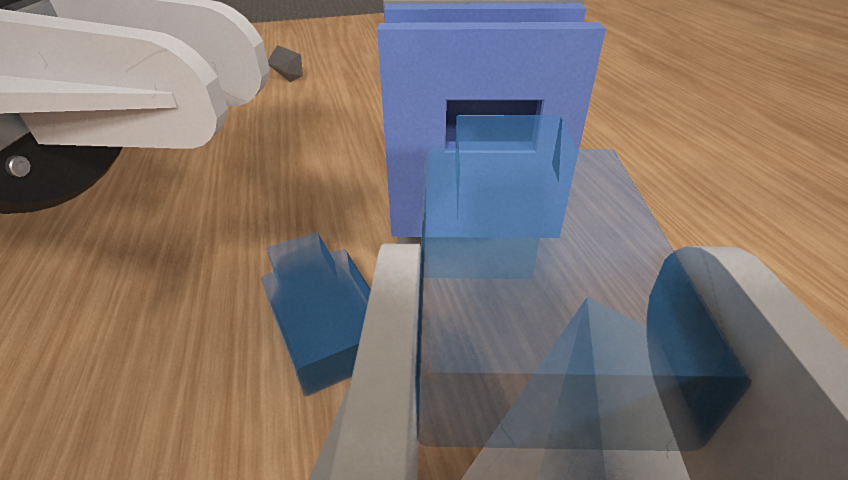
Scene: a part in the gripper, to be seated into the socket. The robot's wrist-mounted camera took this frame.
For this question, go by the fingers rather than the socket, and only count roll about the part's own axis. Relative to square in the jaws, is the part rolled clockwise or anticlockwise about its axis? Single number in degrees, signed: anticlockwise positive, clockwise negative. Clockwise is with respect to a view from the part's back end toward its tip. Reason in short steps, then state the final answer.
Across its tip, its midline runs from (458, 138) to (552, 138)
Square in the fingers, that would run from (458, 138) to (552, 138)
So it's rolled about 0°
So: 0
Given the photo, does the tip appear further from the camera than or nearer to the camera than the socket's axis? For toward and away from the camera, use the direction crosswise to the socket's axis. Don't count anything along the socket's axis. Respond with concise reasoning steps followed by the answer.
Tip at (505, 138), socket at (492, 127)
Gap along the axis ≈ 22.0 mm
Pushed straight in, it lands at (495, 97)
Its miss has a component of 28.4 px nearer to the camera
Scale that way ≈ 3.69 px/mm
Offset = 28.4 / 3.69 = 7.7 mm
So: nearer
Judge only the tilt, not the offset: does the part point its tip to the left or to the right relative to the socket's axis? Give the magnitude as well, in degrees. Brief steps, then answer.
Tip at (505, 138)
50 mm back along its center line: (548, 321)
If it were straight, that would be at (548, 320)
The difference has a component of 0.0 px to the right
At about 8.02 px/mm, that's 0.0 / 8.02 = 0.0 mm
Its back end leans asin(0.0 / 50) = 0° that way
So: 0°
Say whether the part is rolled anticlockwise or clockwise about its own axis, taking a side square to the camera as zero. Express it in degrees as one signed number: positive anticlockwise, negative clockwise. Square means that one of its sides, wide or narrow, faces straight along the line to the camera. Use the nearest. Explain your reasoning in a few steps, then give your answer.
Across its tip, its midline runs from (458, 138) to (552, 138)
Square to the camera, that would run from (459, 151) to (552, 125)
So it's rolled about 17° clockwise
So: -17
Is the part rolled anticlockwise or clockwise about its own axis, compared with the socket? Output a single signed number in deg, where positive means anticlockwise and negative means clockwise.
0
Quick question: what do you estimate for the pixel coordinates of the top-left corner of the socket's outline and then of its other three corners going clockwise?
(446, 101), (542, 101), (534, 151), (445, 151)
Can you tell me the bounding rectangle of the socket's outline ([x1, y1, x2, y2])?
[445, 101, 542, 151]
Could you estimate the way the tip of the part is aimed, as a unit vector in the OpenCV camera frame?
[0.02, -0.64, 0.77]
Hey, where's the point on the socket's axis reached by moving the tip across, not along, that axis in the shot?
(500, 171)
